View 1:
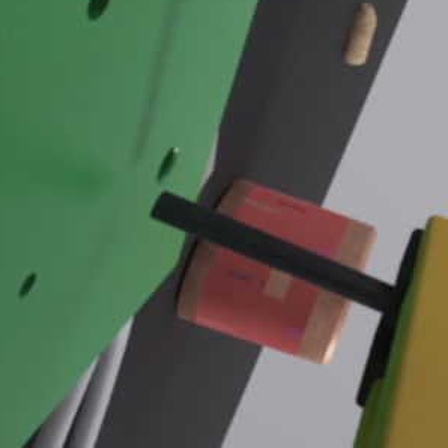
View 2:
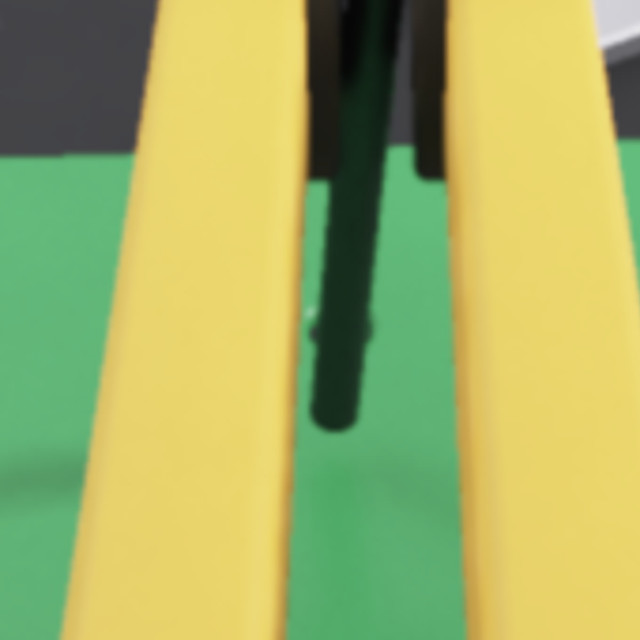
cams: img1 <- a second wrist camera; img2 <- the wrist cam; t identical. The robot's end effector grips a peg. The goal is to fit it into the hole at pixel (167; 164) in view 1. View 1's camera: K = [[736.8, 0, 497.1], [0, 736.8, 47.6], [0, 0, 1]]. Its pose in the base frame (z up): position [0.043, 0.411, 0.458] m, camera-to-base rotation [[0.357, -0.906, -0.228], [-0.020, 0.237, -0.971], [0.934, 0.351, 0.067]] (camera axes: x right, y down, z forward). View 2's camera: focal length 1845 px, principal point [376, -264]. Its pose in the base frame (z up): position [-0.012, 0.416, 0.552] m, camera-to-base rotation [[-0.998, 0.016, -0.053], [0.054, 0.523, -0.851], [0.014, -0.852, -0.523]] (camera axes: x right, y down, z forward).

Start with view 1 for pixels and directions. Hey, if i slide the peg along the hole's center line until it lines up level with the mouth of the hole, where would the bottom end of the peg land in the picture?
[128, 193]
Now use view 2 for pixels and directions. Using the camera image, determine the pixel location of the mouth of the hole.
[339, 325]
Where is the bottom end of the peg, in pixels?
[334, 412]
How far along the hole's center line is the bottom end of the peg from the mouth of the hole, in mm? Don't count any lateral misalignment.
4.1 mm
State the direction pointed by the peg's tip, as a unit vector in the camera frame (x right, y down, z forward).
[-0.08, 0.85, 0.52]
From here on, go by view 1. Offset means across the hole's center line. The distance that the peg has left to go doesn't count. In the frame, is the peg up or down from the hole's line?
It's down from the line in the frame.
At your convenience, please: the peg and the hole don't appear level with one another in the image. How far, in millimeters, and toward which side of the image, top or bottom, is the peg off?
Toward the bottom, 5.5 mm
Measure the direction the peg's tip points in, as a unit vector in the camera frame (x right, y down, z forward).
[-0.91, -0.41, -0.08]
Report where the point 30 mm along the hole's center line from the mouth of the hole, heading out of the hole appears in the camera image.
[353, 230]
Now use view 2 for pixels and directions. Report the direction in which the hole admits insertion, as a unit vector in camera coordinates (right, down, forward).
[-0.01, 0.85, 0.52]
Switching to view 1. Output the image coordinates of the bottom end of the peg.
[158, 204]
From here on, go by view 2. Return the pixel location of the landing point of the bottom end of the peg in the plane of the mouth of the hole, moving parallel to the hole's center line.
[334, 446]
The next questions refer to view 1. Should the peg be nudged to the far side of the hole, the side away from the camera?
Yes
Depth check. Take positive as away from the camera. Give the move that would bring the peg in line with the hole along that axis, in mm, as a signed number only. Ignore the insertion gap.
+10.9
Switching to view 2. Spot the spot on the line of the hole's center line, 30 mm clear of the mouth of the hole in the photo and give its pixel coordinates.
[341, 60]
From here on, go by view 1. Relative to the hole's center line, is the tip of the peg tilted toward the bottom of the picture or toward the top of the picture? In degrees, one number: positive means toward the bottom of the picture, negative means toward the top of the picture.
-3
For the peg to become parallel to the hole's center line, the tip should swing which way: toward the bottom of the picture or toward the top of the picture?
Down
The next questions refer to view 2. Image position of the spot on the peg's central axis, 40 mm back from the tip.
[371, 25]
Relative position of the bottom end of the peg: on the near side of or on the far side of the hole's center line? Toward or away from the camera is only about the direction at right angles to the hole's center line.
Near side
